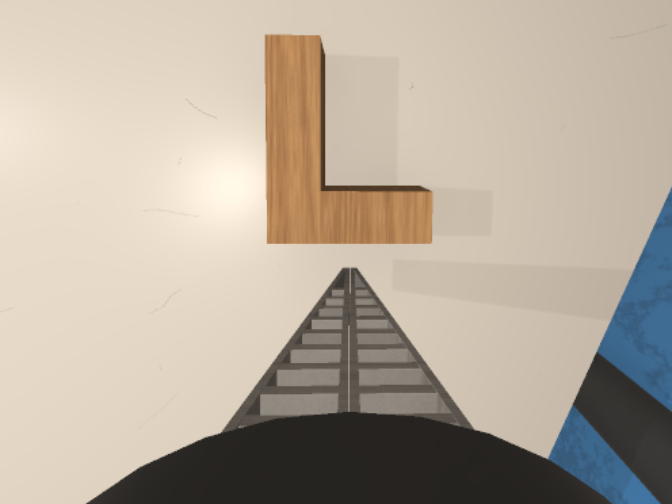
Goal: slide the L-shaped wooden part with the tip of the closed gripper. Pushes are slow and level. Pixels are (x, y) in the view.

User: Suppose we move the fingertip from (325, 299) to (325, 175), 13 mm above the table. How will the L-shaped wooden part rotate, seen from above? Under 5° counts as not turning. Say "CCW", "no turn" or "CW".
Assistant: no turn
